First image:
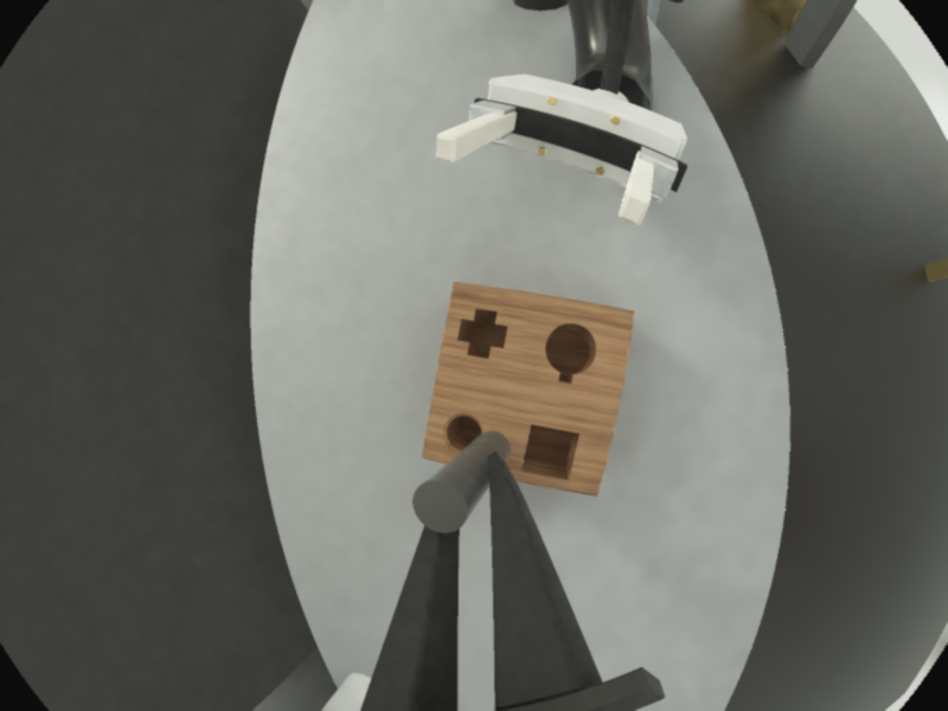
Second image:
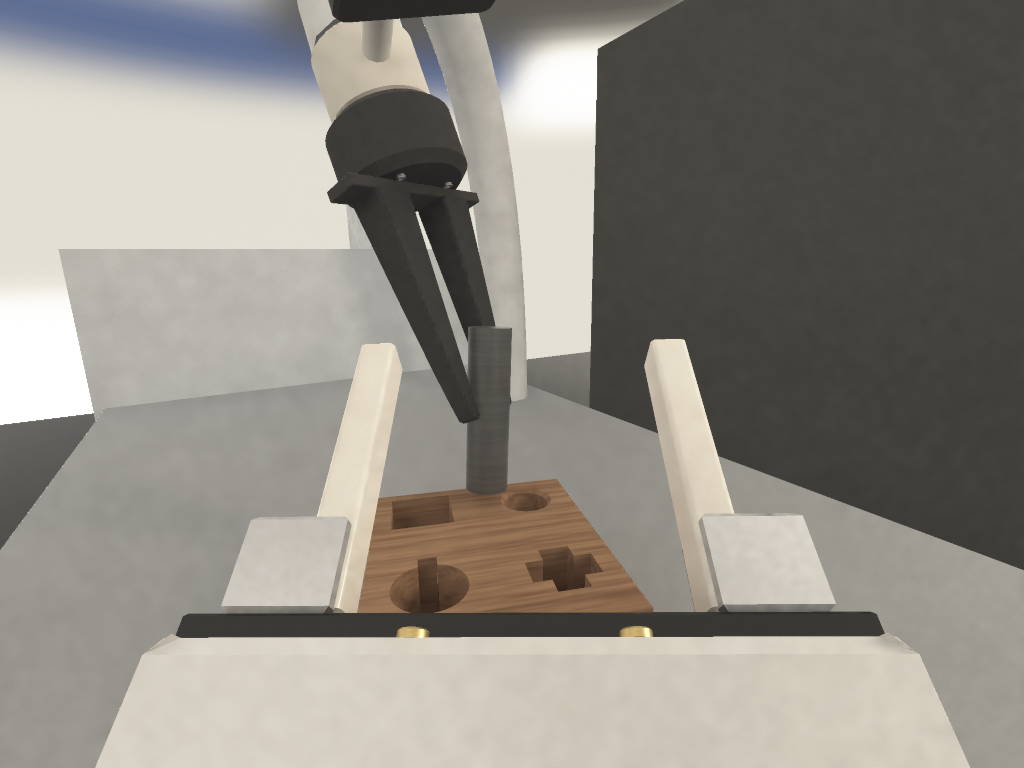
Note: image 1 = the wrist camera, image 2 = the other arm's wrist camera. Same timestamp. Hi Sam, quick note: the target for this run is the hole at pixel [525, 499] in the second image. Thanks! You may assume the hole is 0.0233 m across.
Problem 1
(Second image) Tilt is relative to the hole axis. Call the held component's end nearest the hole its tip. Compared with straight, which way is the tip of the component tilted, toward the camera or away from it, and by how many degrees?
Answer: Toward the camera, 4°
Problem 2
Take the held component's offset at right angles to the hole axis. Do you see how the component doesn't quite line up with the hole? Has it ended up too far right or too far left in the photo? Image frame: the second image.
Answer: It's ended up too far left.
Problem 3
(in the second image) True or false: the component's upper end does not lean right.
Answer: false
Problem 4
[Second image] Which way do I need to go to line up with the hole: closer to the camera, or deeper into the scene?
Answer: Deeper into the scene.
